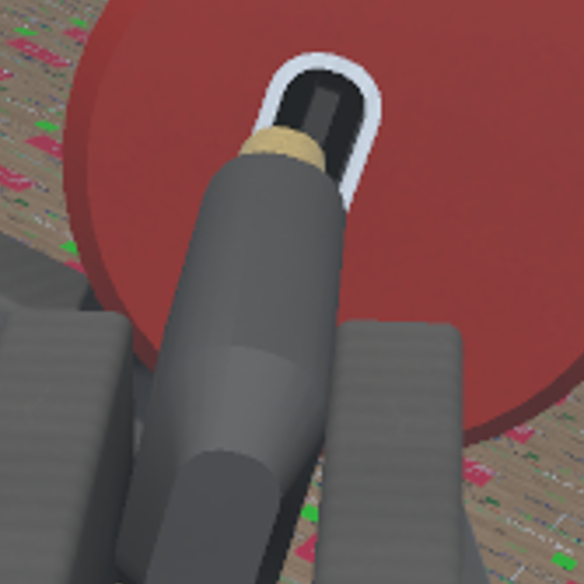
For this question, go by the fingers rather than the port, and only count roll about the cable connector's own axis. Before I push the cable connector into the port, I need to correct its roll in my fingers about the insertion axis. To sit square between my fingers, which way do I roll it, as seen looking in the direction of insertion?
Counterclockwise
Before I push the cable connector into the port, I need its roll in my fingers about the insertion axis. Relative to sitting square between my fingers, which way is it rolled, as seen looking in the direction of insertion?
Clockwise
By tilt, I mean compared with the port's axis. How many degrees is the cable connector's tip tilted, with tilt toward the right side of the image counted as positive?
-2.3°
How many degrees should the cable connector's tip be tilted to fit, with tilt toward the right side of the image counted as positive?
2.3°
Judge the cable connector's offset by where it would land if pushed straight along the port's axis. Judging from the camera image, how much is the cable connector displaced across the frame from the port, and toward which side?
1.8 mm toward the left
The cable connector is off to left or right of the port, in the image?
Left
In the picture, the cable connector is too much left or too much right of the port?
Too much left
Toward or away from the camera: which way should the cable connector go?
Toward the camera
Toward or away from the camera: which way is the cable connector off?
Away from the camera
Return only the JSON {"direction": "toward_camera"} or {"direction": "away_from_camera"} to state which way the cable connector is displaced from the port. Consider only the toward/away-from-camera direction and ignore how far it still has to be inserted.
{"direction": "away_from_camera"}
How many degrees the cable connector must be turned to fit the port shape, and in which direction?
2.7° clockwise
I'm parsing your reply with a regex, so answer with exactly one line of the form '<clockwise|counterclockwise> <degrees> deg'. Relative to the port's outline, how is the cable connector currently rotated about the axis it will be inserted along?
counterclockwise 2.7 deg
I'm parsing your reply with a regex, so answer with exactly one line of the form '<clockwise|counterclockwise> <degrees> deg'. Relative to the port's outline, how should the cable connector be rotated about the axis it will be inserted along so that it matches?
clockwise 2.7 deg
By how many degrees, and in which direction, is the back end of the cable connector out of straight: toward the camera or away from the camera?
6.4°, away from the camera
